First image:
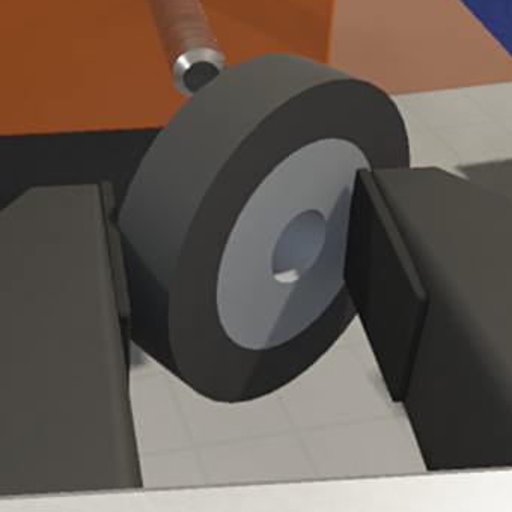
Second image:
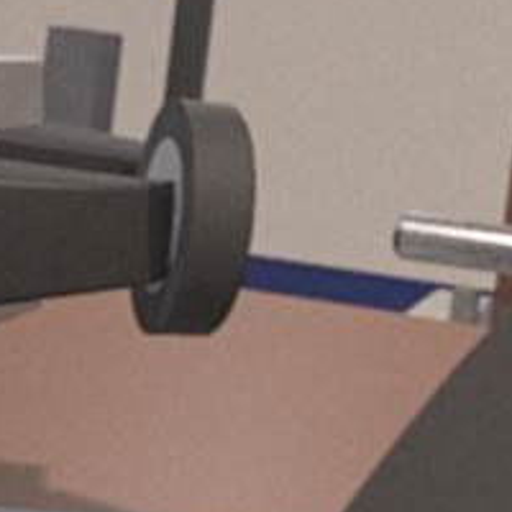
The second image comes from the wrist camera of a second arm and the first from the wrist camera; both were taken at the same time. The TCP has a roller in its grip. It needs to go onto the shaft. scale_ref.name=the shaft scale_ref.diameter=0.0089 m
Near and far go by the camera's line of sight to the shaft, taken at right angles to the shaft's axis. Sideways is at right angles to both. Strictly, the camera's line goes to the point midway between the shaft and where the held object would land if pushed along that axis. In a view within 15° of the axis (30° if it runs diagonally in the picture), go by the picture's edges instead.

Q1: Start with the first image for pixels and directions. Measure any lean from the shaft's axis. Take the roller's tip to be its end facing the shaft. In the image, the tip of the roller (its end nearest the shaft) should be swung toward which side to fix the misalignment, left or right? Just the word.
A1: right
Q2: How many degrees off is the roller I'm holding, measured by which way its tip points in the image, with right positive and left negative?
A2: -33°
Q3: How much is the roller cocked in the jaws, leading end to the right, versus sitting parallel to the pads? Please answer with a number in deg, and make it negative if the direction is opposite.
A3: -34
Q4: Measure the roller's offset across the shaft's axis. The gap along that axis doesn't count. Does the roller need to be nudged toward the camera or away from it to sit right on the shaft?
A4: Toward it
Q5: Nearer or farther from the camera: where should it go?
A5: nearer
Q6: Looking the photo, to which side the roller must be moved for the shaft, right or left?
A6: Right
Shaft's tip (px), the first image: (201, 77)
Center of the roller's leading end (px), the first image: (235, 209)
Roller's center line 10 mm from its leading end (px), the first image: (294, 243)
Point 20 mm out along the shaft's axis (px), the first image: (226, 141)
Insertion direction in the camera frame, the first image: [-0.04, -0.46, 0.89]
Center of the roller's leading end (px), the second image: (218, 219)
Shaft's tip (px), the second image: (396, 234)
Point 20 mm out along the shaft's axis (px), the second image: (289, 218)
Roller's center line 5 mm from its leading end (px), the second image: (191, 217)
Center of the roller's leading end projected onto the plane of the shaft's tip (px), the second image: (396, 245)
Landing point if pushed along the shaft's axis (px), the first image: (192, 90)
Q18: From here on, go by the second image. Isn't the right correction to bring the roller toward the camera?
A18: Yes
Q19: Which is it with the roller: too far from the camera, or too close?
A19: Too far from the camera, 1.7 mm.
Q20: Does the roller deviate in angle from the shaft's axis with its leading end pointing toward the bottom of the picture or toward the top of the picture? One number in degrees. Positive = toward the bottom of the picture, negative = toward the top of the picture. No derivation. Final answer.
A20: -4
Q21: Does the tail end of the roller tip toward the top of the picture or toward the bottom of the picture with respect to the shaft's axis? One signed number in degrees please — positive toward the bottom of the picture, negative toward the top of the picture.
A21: +4
